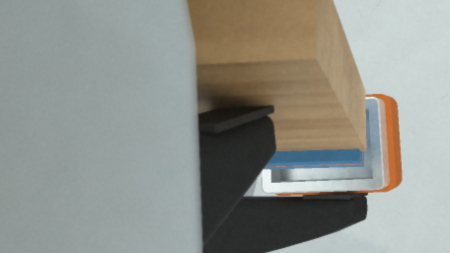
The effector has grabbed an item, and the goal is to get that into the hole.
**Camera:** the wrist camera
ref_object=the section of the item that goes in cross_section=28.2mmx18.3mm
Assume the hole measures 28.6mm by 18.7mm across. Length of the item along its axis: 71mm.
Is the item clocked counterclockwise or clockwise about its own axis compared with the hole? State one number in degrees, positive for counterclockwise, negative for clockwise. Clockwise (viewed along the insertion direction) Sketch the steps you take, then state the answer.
Across its leading end, its midline runs from (247, 131) to (360, 127)
Matched to the hole, that would run from (247, 132) to (360, 127)
So it's rolled about 1° clockwise
=> -1
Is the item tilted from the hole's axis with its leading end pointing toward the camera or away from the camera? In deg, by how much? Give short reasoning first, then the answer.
Leading end at (303, 129)
50 mm back along its center line: (242, 64)
If it were straight, that would be at (203, 128)
The difference has a component of 35.4 px toward the camera
At about 6.0 px/mm, that's 35.4 / 6.0 = 5.9 mm
Its back end leans asin(5.9 / 50) = 7° that way, so its leading end points away from the camera
=> 7° away
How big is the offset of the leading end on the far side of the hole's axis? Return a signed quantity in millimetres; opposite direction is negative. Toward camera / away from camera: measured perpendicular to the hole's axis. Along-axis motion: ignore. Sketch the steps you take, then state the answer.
Leading end at (303, 129), hole at (319, 146)
Gap along the axis ≈ 24.9 mm
Pushed straight in, it lands at (331, 130)
Its miss has a component of 12.4 px toward the camera
Scale that way ≈ 3.55 px/mm
Offset = 12.4 / 3.55 = 3.5 mm
=> -3.5
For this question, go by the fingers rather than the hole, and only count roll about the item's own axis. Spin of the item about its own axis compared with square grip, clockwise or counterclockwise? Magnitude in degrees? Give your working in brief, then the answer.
Across its leading end, its midline runs from (247, 131) to (360, 127)
Square in the fingers, that would run from (247, 134) to (360, 125)
So it's rolled about 3° clockwise
=> 3° clockwise
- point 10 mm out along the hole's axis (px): (308, 146)
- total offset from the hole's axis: 5.4 mm
